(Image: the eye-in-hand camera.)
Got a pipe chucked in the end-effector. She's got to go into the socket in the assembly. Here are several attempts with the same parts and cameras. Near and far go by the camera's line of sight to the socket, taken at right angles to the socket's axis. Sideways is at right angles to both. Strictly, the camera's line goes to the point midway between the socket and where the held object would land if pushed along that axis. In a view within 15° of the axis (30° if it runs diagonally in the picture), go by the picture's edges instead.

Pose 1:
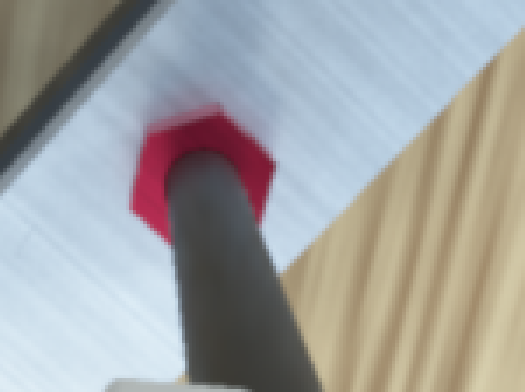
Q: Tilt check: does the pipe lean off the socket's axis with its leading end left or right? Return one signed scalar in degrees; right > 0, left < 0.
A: 0.0
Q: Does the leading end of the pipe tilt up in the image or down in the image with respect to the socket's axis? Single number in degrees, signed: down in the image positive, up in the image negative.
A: 0.0
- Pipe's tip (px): (203, 188)

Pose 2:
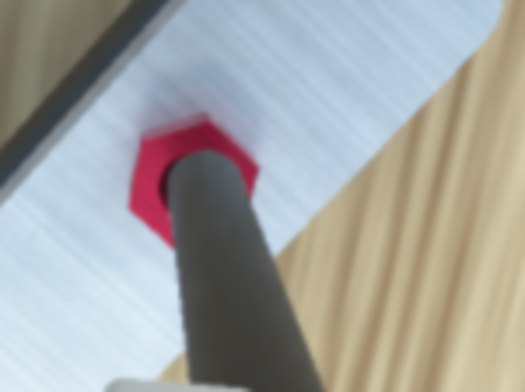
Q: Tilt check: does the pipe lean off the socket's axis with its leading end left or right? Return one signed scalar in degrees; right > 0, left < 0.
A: 0.1
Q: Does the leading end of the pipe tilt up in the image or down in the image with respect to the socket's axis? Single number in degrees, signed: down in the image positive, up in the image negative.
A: 0.0
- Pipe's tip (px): (205, 188)

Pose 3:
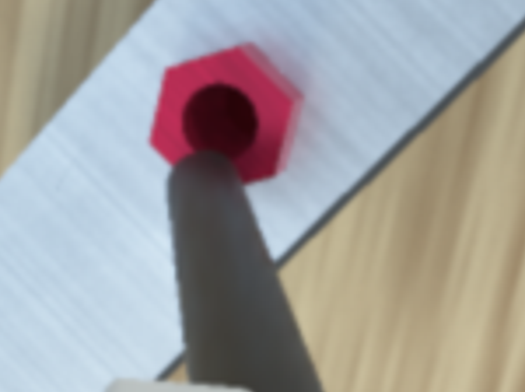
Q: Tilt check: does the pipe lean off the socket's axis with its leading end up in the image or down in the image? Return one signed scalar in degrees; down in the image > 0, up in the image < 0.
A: -10.6
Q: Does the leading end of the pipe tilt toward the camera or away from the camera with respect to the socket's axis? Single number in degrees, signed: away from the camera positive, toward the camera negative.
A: 13.3
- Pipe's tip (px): (203, 188)

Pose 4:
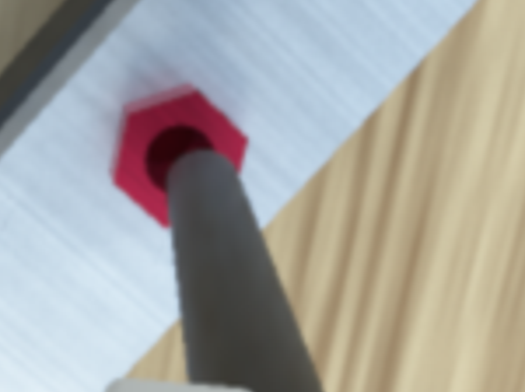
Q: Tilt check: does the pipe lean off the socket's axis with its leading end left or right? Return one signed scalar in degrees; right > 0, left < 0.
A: 4.6
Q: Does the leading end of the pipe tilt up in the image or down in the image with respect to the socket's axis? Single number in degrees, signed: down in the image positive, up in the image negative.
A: 0.3
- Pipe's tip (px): (203, 188)

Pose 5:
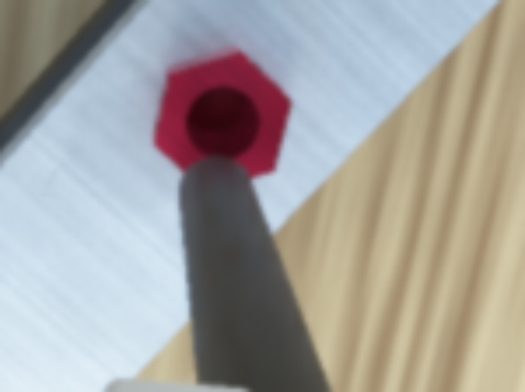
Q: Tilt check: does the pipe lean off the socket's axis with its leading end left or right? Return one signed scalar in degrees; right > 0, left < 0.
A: 0.7
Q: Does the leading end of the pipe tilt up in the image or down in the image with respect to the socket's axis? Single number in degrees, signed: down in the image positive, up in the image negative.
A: 0.4
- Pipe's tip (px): (215, 193)
